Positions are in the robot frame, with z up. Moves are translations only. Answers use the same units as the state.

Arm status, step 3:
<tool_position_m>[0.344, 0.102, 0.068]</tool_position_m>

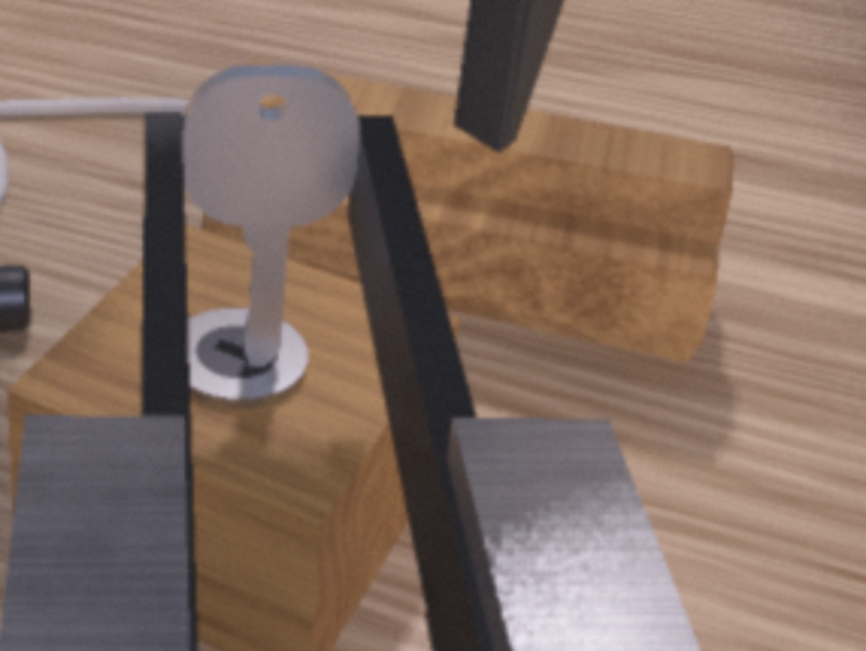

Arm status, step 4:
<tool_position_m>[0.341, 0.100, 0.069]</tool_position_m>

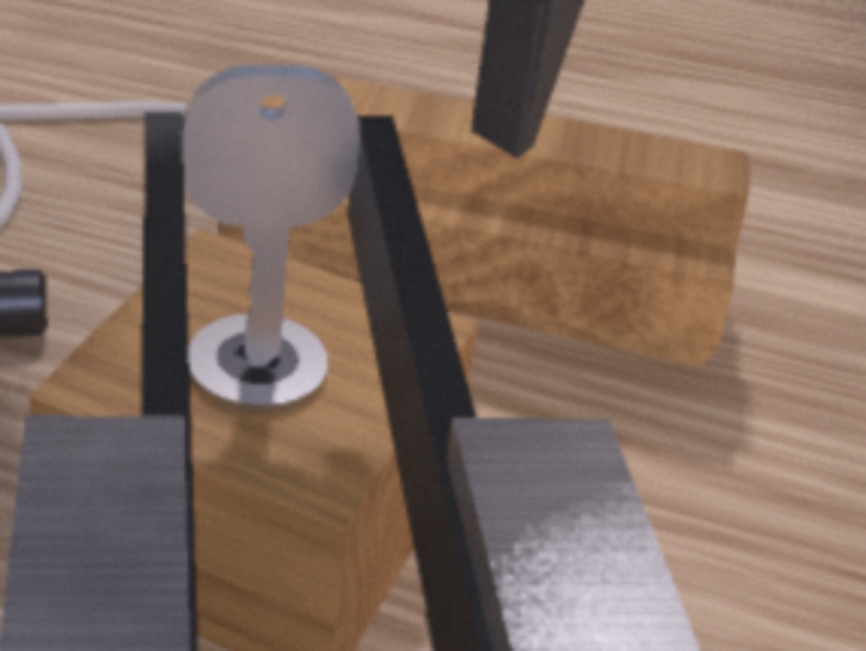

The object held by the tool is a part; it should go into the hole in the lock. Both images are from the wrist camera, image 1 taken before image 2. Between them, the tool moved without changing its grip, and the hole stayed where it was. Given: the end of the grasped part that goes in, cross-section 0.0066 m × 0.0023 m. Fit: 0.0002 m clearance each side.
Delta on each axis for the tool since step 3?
[-0.003, -0.002, 0.001]
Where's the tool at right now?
[0.341, 0.100, 0.069]
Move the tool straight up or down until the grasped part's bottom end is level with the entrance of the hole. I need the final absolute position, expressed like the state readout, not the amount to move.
[0.341, 0.100, 0.068]
